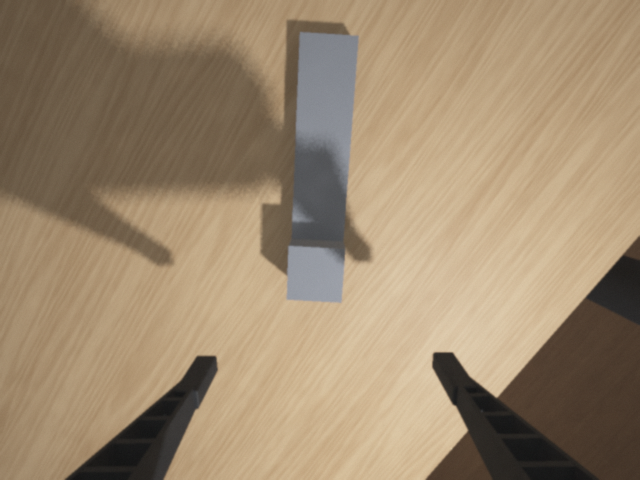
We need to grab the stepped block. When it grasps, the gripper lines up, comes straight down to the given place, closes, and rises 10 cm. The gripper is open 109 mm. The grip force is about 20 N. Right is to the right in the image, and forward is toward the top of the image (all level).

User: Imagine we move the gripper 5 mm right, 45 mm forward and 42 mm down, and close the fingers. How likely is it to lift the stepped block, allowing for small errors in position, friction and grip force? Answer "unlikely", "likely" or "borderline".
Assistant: likely

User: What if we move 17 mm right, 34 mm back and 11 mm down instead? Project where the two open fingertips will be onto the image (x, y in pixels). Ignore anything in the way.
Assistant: (257, 405) and (450, 402)
